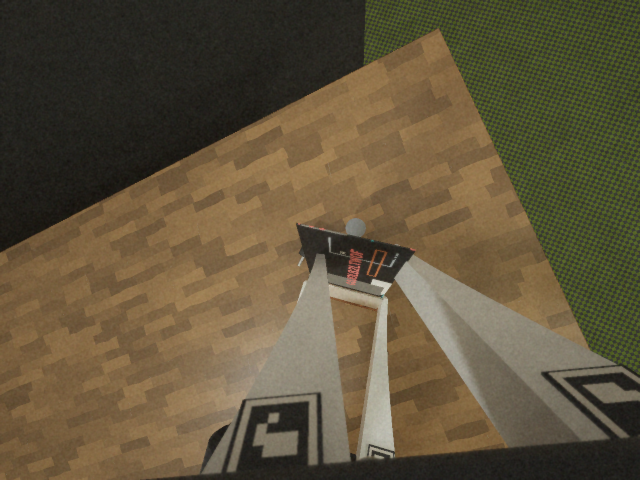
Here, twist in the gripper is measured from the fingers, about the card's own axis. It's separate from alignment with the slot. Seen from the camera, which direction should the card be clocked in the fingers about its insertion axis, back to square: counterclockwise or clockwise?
counterclockwise
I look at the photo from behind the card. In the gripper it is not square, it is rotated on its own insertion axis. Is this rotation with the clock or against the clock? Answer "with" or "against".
with
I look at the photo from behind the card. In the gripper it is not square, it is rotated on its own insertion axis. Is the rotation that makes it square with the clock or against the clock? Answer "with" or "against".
against
